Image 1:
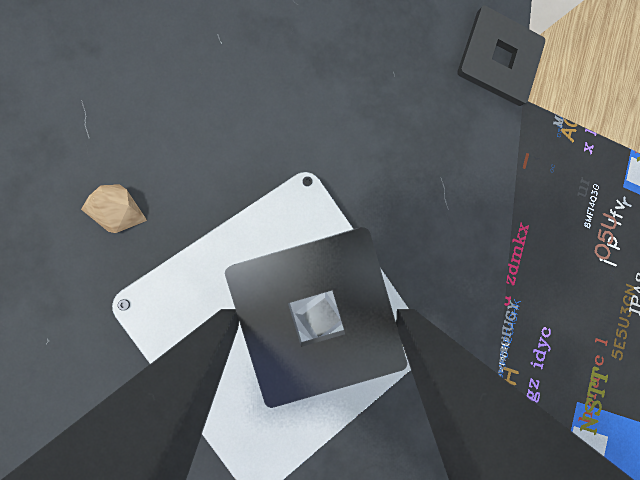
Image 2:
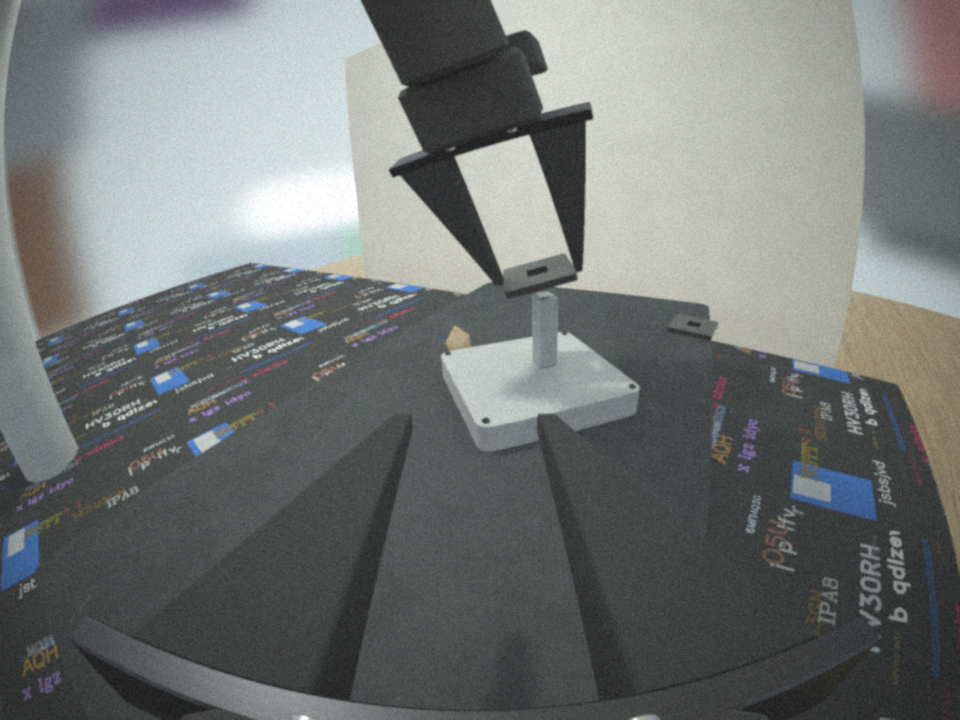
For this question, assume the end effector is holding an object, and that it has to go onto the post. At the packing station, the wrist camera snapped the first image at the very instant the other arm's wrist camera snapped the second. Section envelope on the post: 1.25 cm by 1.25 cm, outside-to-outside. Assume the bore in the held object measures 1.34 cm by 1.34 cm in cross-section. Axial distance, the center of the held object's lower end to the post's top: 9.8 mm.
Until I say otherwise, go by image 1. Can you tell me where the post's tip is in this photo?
[321, 317]

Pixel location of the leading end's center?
[316, 314]

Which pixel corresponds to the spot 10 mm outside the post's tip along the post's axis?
[329, 320]

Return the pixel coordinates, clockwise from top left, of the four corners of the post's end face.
[302, 314], [324, 297], [340, 320], [318, 337]

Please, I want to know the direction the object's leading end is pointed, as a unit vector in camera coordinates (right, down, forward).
[0.00, -0.06, 1.00]

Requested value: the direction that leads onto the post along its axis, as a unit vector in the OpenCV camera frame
[-0.21, 0.09, 0.97]

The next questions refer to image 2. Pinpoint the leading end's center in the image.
[539, 278]

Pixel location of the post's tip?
[544, 294]

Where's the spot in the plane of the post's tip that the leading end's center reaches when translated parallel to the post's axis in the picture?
[539, 293]

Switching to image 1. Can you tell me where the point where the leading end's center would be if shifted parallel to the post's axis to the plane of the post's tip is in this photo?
[310, 312]

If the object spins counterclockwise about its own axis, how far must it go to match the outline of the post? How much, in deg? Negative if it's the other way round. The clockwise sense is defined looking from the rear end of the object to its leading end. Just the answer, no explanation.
19

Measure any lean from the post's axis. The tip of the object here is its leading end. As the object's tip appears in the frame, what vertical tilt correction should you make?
Tip tilted down

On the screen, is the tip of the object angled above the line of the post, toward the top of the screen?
Yes

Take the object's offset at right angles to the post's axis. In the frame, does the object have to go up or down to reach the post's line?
It has to go down in the frame.

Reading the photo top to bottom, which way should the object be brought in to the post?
Toward the bottom

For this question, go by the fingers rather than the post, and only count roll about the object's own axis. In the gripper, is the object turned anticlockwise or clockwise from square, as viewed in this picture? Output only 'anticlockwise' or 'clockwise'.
anticlockwise

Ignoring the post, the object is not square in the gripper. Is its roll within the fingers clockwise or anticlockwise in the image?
Anticlockwise

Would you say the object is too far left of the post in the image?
Yes

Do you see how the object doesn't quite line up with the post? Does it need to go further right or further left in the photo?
It needs to go further right.
